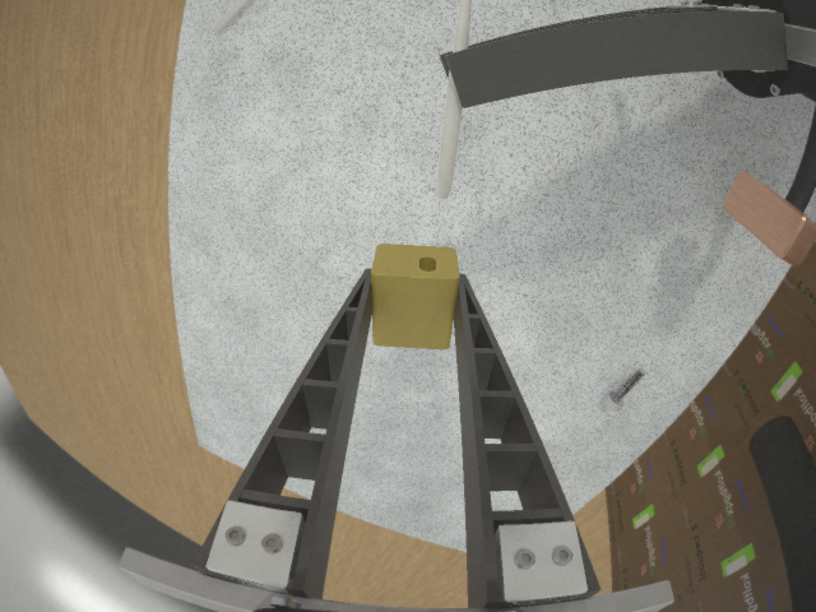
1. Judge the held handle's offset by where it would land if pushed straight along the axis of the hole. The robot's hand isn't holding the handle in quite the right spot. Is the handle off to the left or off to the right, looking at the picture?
It's off to the right.

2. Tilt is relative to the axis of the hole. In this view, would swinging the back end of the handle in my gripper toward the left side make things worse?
No

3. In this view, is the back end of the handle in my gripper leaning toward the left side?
No

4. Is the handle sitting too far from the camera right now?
No
